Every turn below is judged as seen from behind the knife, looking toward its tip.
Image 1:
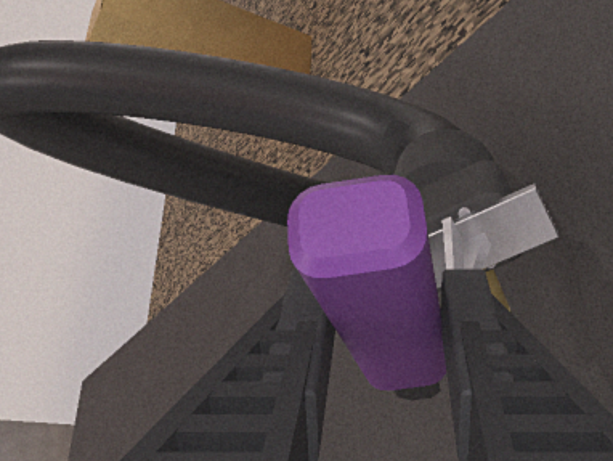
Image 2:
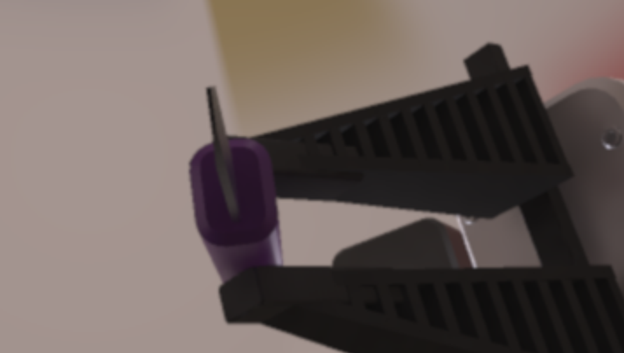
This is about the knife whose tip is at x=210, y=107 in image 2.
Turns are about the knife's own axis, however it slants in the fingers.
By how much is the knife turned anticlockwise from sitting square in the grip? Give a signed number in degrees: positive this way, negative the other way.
6.0
